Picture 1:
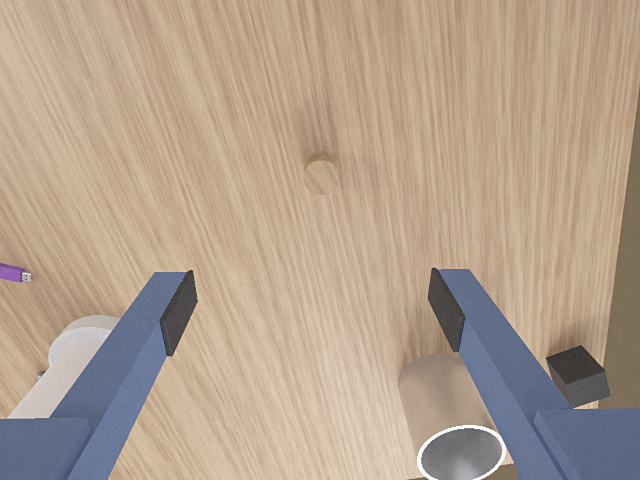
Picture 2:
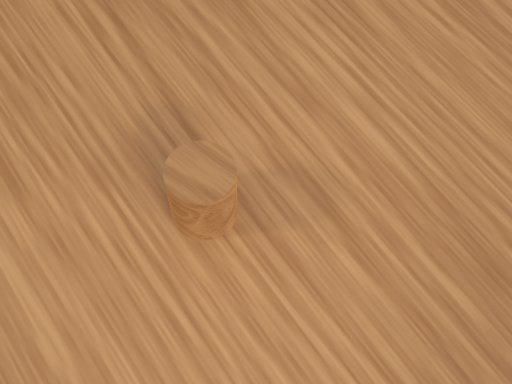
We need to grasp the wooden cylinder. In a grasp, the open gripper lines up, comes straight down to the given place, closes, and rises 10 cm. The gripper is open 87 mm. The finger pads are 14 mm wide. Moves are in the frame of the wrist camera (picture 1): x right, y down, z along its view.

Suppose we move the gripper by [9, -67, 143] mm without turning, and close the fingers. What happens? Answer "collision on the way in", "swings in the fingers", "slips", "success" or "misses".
success

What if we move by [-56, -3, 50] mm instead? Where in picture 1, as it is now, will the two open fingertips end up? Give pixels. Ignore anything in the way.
[114, 268] and [289, 266]

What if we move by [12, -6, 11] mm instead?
[235, 266] and [451, 264]

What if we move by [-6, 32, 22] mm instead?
[198, 354] and [401, 351]

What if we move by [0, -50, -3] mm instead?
[192, 148] and [431, 147]

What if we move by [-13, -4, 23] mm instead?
[182, 270] and [384, 268]

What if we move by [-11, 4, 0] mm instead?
[164, 297] and [398, 294]

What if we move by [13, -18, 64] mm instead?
[258, 238] and [420, 237]

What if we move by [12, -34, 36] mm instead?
[246, 202] and [433, 201]
